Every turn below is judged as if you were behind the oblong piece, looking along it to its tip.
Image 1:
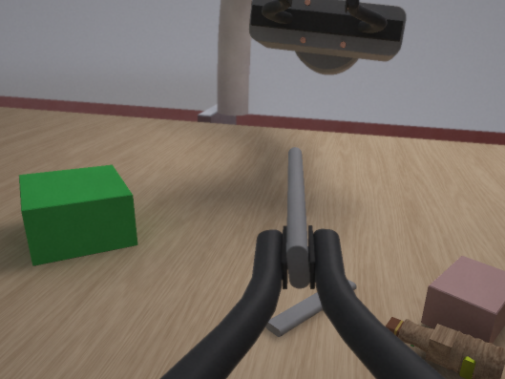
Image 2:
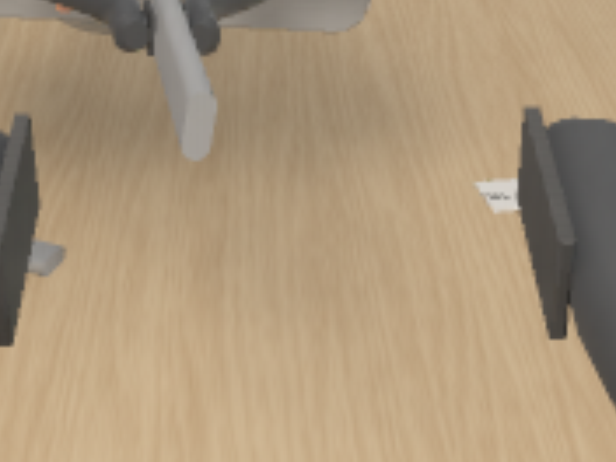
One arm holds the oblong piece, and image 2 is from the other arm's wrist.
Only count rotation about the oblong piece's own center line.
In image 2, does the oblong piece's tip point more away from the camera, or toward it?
Toward
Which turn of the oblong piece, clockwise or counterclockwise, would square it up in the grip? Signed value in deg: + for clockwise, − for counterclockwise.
4
